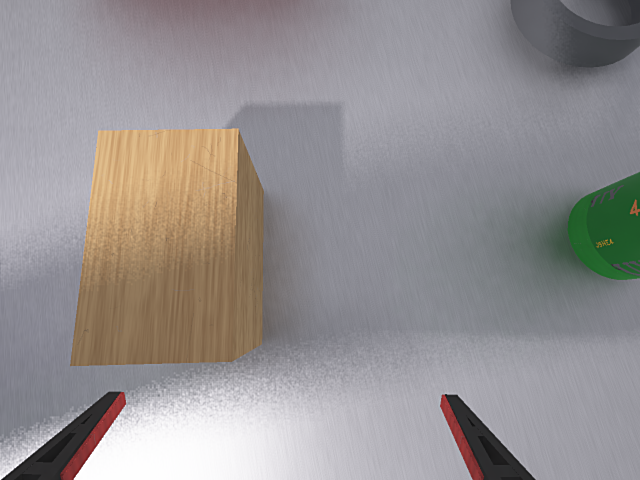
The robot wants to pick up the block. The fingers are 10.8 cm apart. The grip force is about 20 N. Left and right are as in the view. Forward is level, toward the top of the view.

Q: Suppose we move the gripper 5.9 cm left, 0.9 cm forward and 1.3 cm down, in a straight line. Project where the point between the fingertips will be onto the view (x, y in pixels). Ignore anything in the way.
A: (133, 365)

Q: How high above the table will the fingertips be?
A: 6.1 cm

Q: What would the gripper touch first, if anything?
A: Nothing
